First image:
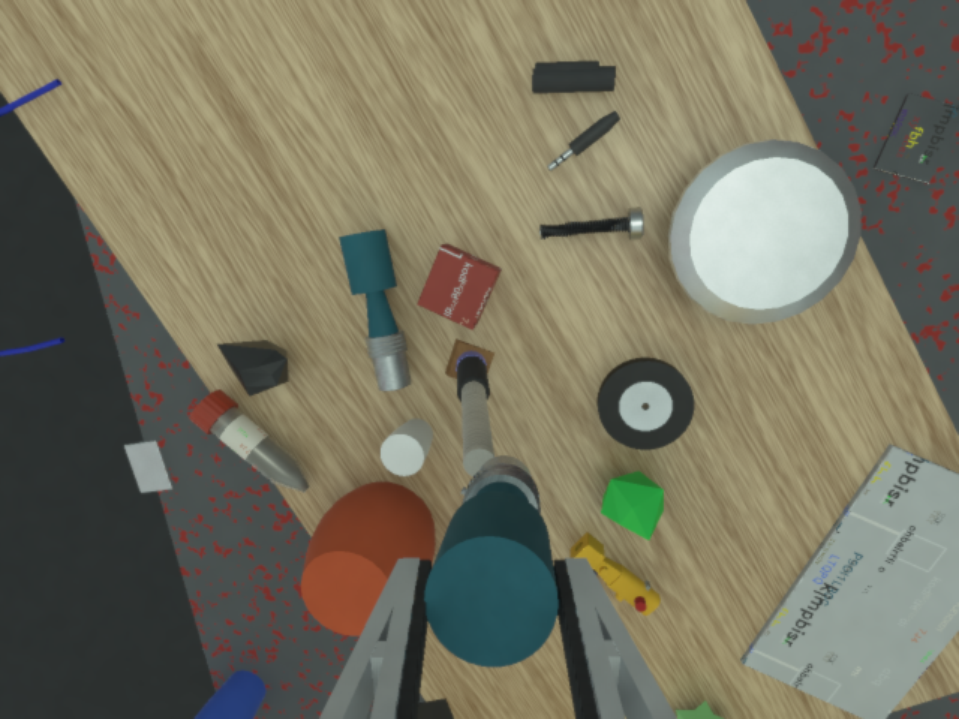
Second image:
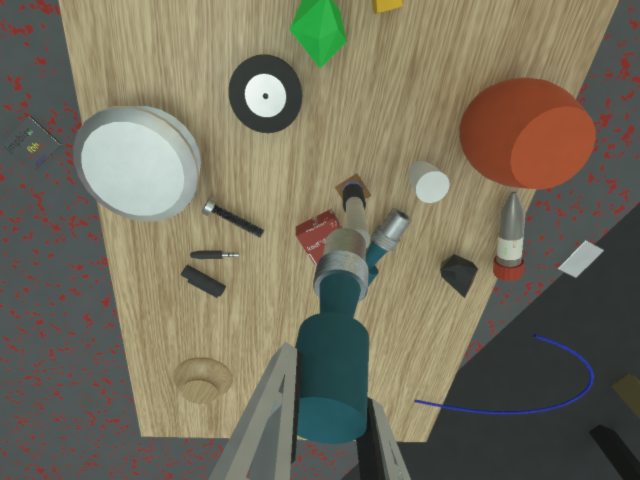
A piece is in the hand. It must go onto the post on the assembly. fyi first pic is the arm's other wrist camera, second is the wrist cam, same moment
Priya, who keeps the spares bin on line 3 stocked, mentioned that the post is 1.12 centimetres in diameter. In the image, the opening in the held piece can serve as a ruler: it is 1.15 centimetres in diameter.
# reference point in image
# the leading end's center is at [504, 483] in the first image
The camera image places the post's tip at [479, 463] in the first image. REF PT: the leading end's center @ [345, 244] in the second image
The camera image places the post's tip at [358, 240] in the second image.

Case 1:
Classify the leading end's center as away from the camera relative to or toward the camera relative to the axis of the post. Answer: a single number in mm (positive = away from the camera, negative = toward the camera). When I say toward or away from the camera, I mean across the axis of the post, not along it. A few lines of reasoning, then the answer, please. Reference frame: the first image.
The first image: leading end at [504, 483], post at [479, 463]
The second image: leading end at [345, 244], post at [358, 240]
Let g be the gap along the axis, d the offset away from the first image's camera, and s the offset to the right in the first image
s ≈ 7.5 mm
In the first image it looks 6.9 mm out along the axis: 0.47 g + 0.88 d - 0.04 s = 6.9
In the second image it looks 1.0 mm out along the axis: 0.34 g - 0.71 d - 0.61 s = 1.0
Solving: g = 15.8 mm, d = -0.3 mm
=> -0.3
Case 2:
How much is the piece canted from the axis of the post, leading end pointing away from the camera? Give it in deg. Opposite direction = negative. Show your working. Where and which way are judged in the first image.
Leading end at [504, 483]
50 mm back along its center line: [497, 538]
If it were straight, that would be at [521, 591]
The difference has a component of 48.9 px toward the camera
At about 3.57 px/mm, that's 48.9 / 3.57 = 13.7 mm
Its rear end leans asin(13.7 / 50) = 16° that way, so its leading end points away from the camera
=> 16
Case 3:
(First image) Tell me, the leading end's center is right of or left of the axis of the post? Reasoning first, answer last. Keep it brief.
Leading end at [504, 483], post at [479, 463]
Gap along the axis ≈ 15.8 mm
Pushed straight on, it lands at [500, 459]
Its miss has a component of 21.4 px right
Scale that way ≈ 2.87 px/mm
Offset = 21.4 / 2.87 = 7.5 mm
=> right
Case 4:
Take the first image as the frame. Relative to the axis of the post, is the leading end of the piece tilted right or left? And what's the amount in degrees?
right, 5°
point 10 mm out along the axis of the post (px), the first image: [480, 477]
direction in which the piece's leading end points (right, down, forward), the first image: [0.07, -0.05, 1.00]
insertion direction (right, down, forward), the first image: [-0.04, -0.31, 0.95]
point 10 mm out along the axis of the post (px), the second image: [359, 248]
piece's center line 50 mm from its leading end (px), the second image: [334, 332]
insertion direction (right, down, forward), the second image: [0.06, -0.35, 0.94]
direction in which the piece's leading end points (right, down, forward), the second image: [0.13, -0.59, 0.80]
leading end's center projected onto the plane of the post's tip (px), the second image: [345, 233]
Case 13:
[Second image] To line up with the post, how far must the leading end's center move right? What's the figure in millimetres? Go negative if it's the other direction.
6.1
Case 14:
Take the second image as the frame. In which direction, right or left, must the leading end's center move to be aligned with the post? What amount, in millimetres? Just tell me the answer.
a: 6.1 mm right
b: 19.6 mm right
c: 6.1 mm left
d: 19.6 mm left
a
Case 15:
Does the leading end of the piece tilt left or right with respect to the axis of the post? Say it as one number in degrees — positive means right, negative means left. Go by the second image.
6
